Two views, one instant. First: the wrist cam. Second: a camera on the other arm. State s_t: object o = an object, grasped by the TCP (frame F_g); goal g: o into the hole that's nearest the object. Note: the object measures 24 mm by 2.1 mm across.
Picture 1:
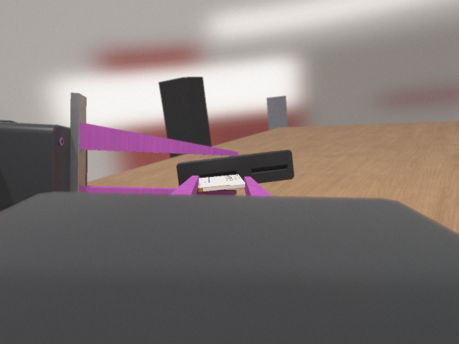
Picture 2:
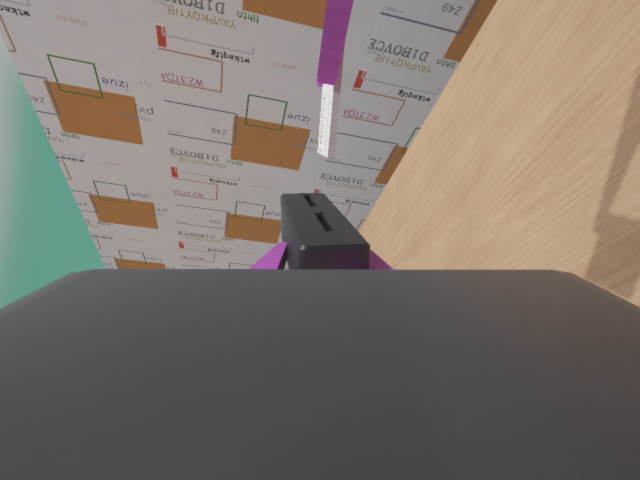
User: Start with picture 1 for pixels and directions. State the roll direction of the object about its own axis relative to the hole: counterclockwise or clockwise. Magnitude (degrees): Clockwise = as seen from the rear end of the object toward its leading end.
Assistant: 1.7° clockwise
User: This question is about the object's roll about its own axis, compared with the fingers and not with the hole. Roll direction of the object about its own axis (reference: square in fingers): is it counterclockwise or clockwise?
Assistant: Counterclockwise
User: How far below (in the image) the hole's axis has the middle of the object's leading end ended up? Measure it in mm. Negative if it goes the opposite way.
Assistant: 0
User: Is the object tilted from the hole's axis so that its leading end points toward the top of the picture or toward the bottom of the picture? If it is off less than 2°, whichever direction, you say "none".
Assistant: Up
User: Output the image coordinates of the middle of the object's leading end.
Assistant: (218, 177)
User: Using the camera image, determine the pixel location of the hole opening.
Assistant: (218, 175)
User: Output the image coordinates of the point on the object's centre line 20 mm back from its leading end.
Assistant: (220, 183)
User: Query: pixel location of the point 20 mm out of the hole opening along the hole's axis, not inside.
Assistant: (218, 177)
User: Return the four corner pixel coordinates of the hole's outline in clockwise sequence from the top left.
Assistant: (200, 175), (235, 171), (236, 174), (200, 179)
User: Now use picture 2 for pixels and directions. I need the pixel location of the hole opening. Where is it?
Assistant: (324, 220)
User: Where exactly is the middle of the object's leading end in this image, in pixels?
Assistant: (325, 155)
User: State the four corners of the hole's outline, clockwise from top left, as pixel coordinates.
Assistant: (315, 212), (322, 212), (334, 230), (326, 230)
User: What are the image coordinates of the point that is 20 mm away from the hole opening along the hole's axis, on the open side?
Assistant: (325, 161)
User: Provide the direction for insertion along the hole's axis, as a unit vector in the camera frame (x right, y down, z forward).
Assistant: [-0.01, 0.96, 0.29]
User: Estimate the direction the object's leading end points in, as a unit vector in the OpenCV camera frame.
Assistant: [-0.08, 0.96, 0.26]
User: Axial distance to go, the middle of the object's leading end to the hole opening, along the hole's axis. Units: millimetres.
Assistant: 22 mm
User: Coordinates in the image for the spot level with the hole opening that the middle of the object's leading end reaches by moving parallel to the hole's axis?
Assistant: (324, 220)
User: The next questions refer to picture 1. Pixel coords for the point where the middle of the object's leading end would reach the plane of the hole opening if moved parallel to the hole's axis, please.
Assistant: (218, 175)
